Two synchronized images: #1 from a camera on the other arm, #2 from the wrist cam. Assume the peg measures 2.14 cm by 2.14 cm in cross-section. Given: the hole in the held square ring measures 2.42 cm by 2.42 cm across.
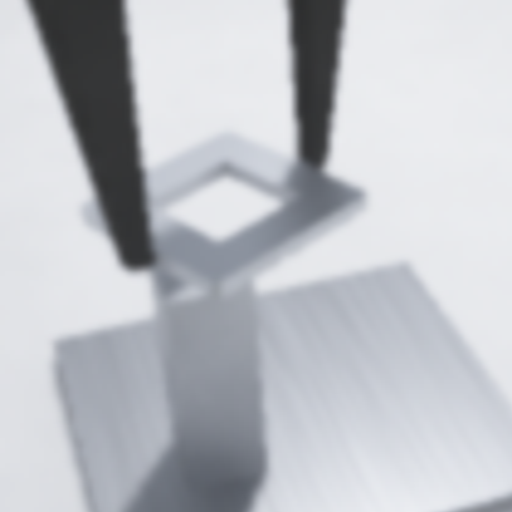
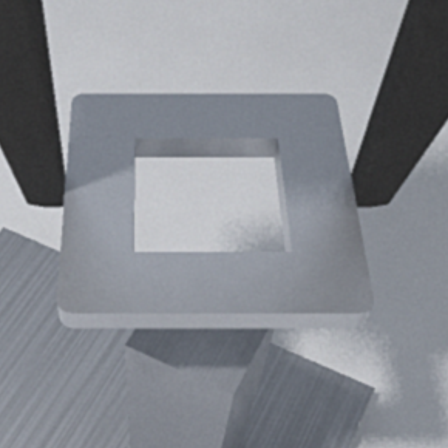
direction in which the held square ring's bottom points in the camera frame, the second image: [0.00, 0.49, 0.87]
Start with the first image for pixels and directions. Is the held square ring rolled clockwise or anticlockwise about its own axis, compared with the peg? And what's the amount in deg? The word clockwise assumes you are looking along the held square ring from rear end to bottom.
anticlockwise, 28°
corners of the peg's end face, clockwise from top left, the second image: (178, 260), (281, 303), (233, 394), (124, 345)
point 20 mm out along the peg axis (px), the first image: (191, 196)
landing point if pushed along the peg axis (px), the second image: (200, 278)
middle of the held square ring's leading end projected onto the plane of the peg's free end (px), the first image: (230, 284)
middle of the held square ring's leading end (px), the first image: (224, 215)
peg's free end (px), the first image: (199, 269)
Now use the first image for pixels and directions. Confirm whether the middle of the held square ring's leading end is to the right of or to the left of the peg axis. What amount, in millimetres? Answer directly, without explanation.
right, 7 mm
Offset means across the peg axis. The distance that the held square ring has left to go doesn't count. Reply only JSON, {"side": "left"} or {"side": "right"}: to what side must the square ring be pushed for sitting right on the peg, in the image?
{"side": "left"}
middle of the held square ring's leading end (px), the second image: (207, 210)
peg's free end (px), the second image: (204, 324)
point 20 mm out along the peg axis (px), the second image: (213, 255)
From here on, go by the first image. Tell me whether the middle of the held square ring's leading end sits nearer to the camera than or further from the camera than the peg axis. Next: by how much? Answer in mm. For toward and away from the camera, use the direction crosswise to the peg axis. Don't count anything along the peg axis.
nearer, 8 mm
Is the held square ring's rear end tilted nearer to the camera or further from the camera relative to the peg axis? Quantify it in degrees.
0°
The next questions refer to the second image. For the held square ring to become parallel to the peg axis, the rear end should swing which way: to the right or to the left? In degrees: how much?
0°
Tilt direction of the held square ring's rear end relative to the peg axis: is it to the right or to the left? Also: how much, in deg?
0°
